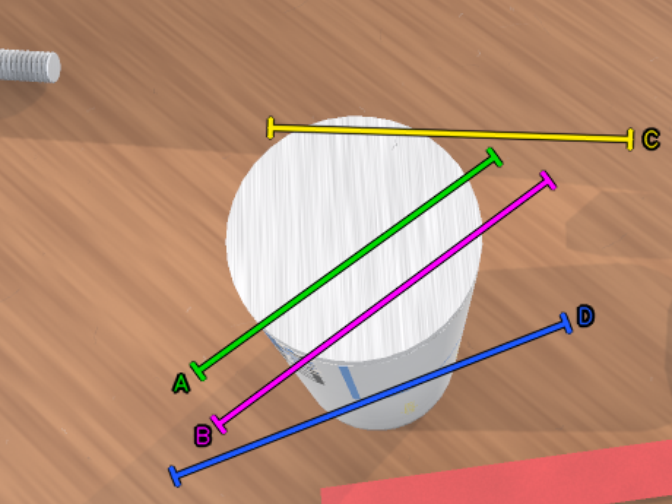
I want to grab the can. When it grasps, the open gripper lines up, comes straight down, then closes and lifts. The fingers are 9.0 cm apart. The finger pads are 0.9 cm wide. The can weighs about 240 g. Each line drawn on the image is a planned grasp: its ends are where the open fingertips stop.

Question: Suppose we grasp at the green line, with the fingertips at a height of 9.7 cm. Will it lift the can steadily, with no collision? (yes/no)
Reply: yes
